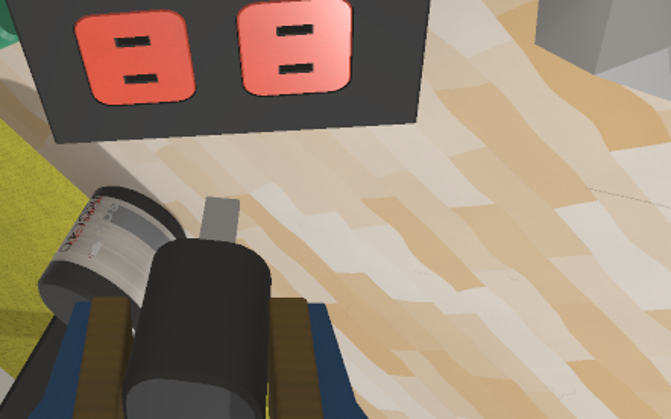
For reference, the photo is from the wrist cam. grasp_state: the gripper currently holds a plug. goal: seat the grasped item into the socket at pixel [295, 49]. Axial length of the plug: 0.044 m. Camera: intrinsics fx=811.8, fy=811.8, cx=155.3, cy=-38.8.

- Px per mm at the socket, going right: 4.5

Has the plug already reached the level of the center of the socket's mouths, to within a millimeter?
No

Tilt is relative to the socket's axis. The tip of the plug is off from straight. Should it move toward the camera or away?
toward

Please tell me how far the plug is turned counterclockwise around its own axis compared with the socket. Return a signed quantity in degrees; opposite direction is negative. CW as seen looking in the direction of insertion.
-4

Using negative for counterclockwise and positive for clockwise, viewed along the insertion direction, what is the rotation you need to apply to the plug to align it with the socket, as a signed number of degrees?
-4°
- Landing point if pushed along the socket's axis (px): (217, 60)
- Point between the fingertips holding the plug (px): (200, 351)

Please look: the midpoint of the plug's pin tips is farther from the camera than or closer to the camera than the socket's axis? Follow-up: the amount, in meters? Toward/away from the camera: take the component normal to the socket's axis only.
Farther, 0.0018 m

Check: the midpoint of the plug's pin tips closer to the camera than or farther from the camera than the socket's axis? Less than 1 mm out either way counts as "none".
Farther
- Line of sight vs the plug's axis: 45 degrees
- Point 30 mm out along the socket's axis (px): (310, 162)
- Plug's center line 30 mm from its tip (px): (203, 364)
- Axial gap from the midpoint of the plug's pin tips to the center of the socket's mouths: 0.0416 m
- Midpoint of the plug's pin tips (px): (223, 224)
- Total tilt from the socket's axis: 16 degrees
